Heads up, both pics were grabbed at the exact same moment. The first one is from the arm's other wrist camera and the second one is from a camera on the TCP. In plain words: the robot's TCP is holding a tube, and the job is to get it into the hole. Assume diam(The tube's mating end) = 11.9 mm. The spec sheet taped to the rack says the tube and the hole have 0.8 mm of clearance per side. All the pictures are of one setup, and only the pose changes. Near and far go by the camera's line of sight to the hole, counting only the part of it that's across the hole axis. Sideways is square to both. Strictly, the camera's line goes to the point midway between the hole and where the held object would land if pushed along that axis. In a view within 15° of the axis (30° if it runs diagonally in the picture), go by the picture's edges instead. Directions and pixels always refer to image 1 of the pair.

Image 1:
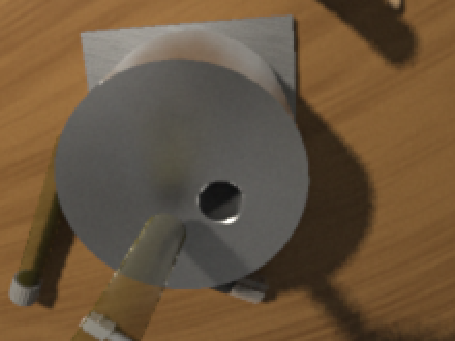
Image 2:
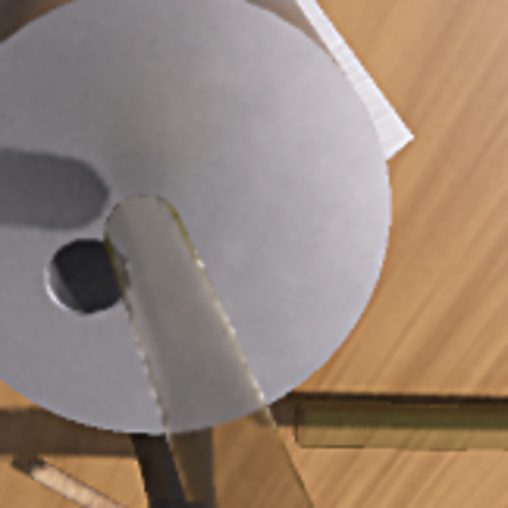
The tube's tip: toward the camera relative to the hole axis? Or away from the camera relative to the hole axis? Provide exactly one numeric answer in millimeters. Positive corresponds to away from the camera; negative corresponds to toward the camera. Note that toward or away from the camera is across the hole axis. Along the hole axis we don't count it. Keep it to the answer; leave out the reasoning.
6.0

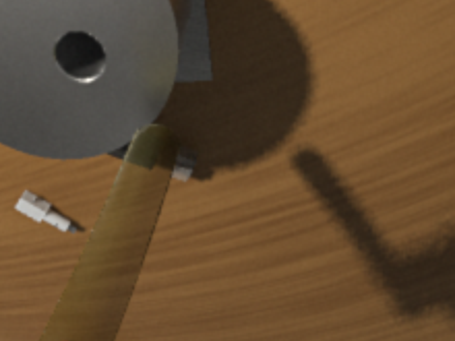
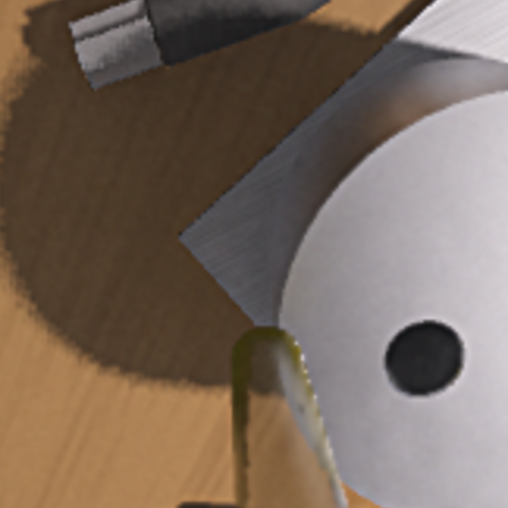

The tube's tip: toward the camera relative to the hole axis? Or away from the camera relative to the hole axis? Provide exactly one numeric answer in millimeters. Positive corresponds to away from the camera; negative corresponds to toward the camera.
8.4

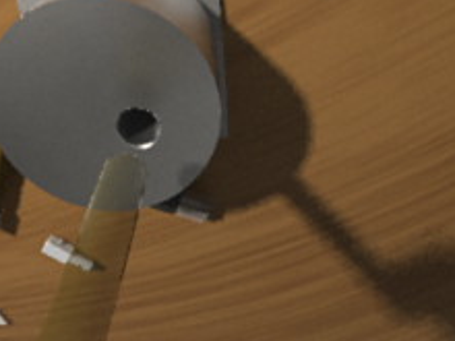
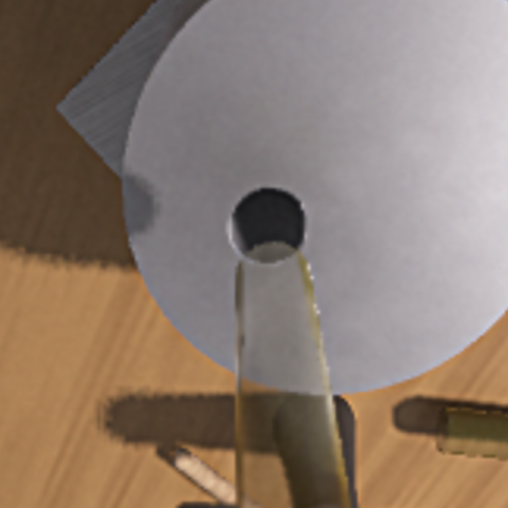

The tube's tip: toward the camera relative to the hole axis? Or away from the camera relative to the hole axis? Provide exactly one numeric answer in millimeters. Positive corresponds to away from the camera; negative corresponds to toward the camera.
0.0

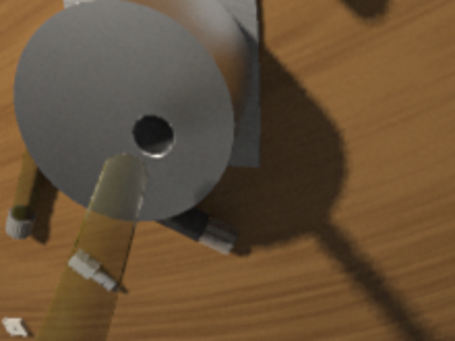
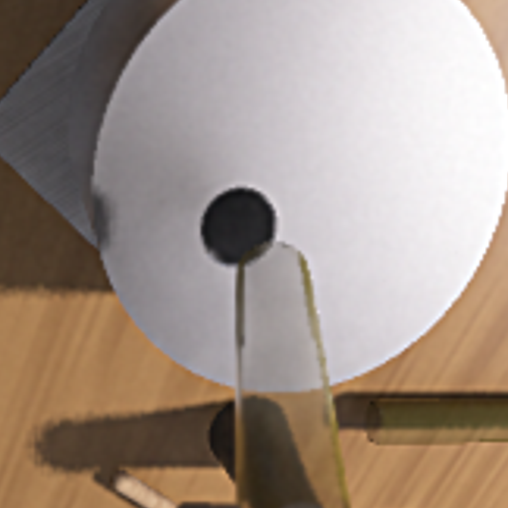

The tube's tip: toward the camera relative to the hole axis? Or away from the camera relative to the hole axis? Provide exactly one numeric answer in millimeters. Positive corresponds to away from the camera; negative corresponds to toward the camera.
-0.5

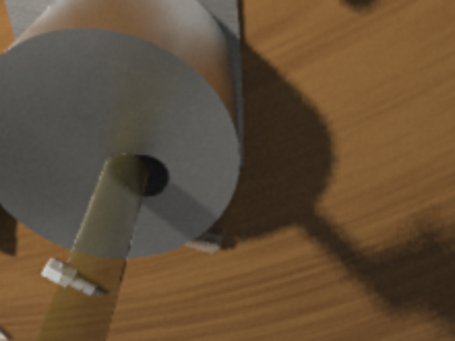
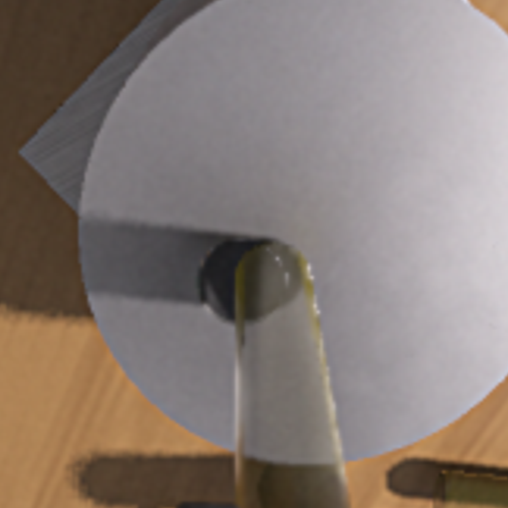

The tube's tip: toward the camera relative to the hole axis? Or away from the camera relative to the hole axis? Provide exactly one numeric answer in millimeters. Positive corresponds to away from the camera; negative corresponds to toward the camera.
-0.8

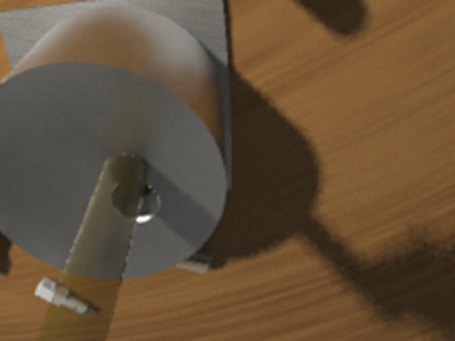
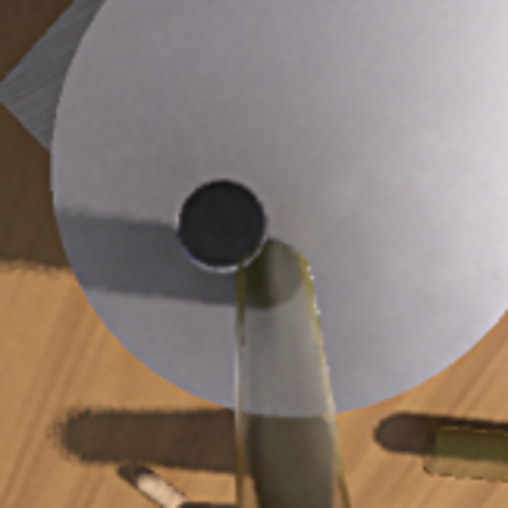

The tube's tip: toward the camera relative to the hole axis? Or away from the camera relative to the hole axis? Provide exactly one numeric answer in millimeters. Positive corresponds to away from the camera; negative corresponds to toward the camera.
-10.3
